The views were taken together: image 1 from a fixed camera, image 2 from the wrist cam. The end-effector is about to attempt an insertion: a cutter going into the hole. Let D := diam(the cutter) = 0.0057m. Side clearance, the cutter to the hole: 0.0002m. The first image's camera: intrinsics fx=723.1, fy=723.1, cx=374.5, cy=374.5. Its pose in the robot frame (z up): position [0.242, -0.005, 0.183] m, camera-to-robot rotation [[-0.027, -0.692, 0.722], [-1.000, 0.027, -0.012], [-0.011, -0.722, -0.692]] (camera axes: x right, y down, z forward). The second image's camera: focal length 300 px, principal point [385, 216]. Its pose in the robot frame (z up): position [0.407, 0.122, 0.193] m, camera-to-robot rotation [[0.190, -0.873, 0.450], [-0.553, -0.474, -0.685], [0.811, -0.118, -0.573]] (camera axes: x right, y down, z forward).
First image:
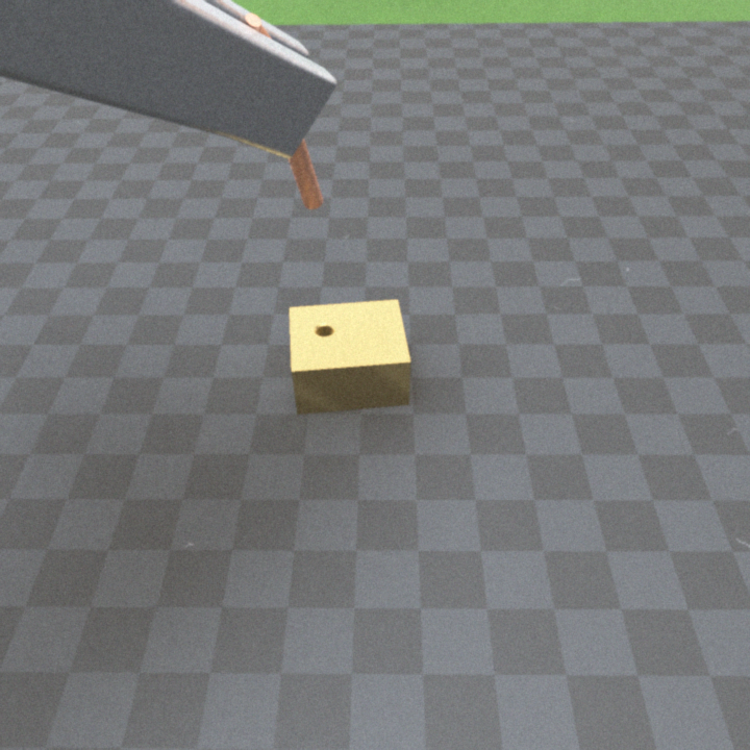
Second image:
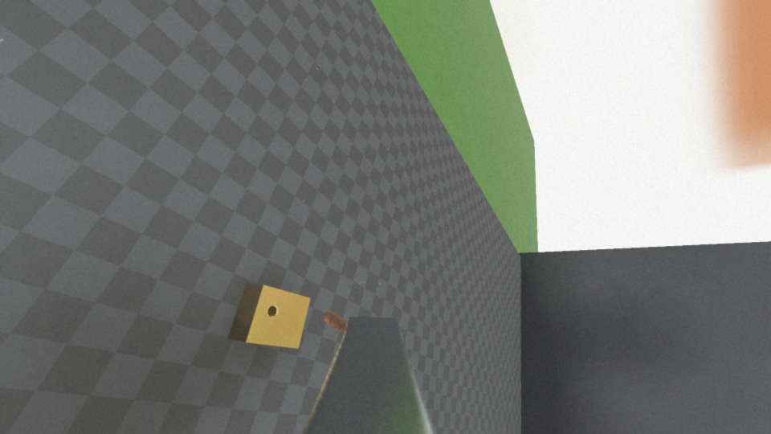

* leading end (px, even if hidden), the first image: [314, 203]
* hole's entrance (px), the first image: [324, 329]
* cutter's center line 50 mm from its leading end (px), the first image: [265, 55]
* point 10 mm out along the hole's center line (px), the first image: [322, 306]
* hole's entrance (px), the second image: [273, 311]
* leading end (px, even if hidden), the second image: [327, 315]
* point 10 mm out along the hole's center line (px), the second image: [283, 312]
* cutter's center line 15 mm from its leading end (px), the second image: [342, 325]
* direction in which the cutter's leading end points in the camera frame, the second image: [-0.63, -0.08, 0.78]
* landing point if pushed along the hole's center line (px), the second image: [273, 309]
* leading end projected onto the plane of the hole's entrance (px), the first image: [323, 328]
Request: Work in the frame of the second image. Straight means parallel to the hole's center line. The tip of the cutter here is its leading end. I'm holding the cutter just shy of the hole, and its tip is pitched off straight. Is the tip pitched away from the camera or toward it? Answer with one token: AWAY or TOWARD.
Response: AWAY
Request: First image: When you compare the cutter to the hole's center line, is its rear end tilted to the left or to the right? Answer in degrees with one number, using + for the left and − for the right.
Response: 10
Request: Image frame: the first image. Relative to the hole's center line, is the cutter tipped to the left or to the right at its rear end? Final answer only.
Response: left
